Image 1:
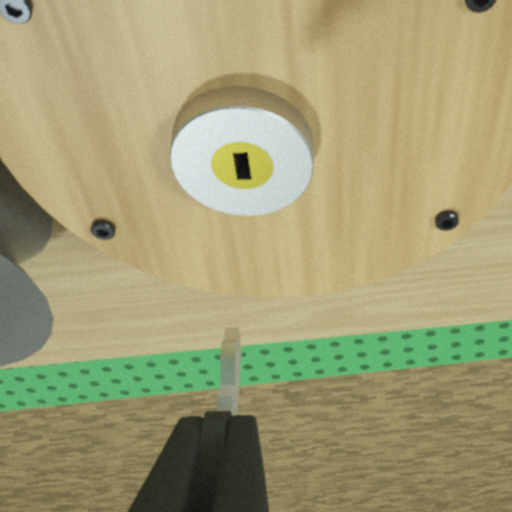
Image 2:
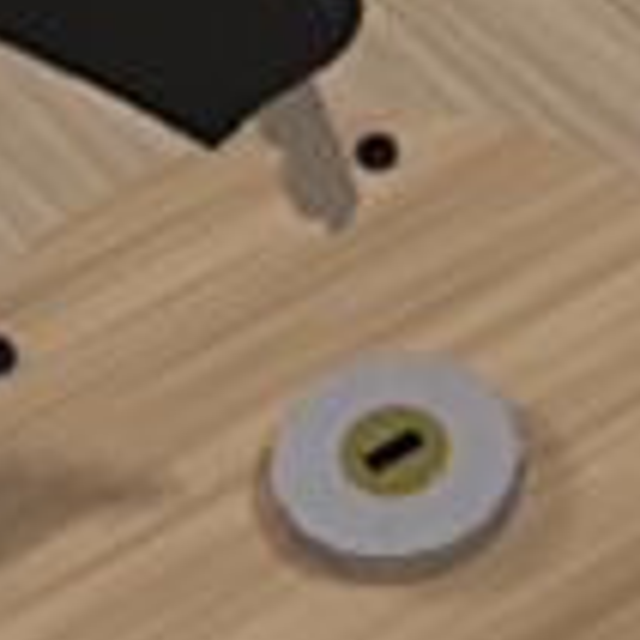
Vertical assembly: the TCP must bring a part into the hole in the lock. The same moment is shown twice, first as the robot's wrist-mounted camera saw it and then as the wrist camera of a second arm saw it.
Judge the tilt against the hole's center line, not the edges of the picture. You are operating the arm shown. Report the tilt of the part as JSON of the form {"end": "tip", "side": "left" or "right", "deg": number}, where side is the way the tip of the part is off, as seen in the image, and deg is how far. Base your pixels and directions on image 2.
{"end": "tip", "side": "right", "deg": 5}
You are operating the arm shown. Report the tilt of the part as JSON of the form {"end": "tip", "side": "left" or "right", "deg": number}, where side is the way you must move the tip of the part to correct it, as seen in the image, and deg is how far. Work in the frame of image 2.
{"end": "tip", "side": "left", "deg": 5}
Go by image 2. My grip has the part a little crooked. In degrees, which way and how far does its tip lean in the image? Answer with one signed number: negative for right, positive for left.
-5°
